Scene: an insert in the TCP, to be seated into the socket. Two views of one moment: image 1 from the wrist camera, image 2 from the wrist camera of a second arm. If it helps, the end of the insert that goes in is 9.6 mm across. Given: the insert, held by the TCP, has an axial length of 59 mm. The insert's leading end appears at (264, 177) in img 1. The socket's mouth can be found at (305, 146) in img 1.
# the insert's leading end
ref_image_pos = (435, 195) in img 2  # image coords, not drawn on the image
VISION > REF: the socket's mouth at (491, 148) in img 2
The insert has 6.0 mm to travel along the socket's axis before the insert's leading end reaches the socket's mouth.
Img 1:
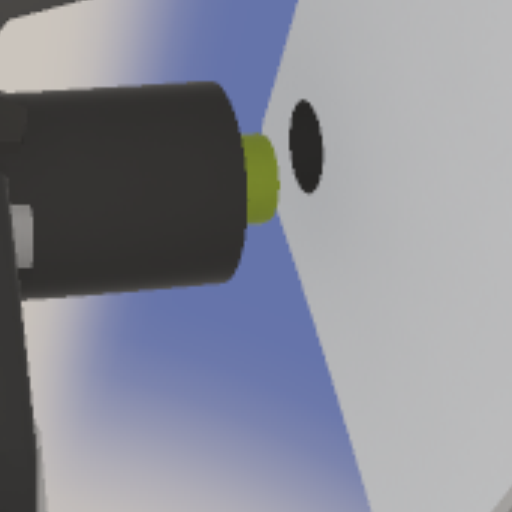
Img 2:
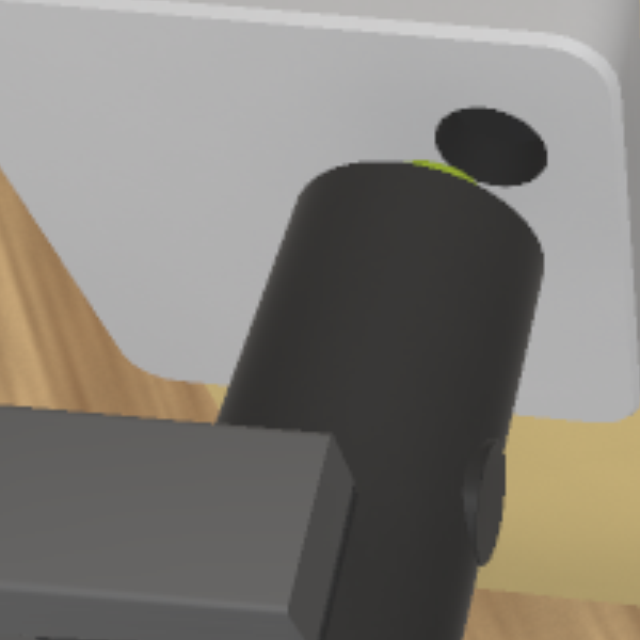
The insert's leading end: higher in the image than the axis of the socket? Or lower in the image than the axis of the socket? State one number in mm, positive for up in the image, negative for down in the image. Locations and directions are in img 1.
-3
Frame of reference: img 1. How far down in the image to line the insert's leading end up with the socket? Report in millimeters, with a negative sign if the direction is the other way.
-3
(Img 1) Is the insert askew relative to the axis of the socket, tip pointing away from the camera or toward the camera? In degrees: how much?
0 degrees
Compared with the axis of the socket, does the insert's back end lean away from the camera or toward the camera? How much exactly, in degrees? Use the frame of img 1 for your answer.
0 degrees
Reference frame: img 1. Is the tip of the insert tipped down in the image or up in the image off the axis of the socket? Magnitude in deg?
Down, 1 degree
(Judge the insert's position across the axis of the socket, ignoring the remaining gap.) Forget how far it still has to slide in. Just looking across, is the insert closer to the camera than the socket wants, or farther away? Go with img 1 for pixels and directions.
closer
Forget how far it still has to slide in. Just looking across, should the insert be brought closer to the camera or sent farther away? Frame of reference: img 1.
farther away
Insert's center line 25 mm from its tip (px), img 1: (35, 195)
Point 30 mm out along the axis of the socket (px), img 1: (38, 170)
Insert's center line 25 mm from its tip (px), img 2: (363, 441)
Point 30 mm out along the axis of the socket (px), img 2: (412, 433)
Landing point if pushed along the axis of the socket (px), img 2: (450, 145)
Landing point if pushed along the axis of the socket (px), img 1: (316, 172)
